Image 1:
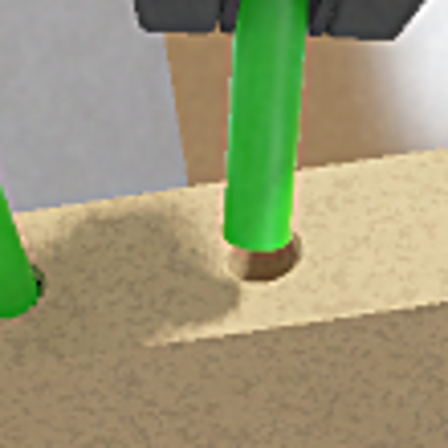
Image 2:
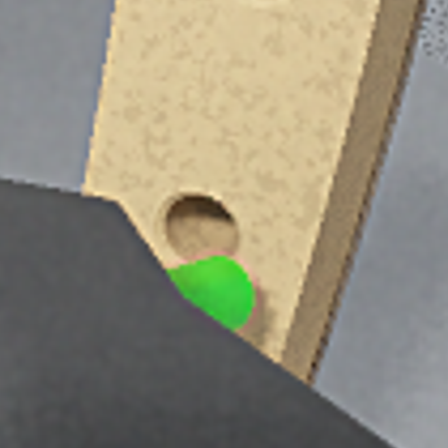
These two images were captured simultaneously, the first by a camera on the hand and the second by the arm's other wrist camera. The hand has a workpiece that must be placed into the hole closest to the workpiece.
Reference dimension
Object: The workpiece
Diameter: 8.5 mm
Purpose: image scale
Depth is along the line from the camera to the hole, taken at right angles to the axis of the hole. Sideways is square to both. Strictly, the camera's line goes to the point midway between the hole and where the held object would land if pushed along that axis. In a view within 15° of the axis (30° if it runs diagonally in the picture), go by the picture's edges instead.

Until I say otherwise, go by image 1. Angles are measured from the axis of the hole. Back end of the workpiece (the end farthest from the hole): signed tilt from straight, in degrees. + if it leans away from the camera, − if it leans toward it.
17°

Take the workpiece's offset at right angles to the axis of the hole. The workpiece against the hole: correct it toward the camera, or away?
away

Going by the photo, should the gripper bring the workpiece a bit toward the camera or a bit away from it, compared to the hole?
A bit away from the camera, 6.6 mm.

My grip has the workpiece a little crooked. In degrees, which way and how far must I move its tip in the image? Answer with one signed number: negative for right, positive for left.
-13°

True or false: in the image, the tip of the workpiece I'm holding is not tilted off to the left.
False
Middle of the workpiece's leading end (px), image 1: [256, 235]
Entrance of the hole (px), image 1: [261, 252]
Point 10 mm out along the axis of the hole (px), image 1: [251, 198]
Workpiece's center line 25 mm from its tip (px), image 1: [269, 44]
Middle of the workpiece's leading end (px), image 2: [221, 294]
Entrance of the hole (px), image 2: [198, 235]
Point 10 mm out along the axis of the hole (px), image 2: [166, 275]
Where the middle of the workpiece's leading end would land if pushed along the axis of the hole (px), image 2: [249, 254]
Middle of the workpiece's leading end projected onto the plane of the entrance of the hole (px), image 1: [266, 288]

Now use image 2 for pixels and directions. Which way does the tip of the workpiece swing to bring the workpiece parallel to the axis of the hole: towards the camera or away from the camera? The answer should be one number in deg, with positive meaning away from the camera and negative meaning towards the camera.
-6

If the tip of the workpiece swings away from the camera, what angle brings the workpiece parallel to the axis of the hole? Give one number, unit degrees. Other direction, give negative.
-6

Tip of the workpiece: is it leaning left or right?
Right.

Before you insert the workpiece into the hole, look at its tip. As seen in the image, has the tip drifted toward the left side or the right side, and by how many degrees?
The right side, 20 degrees
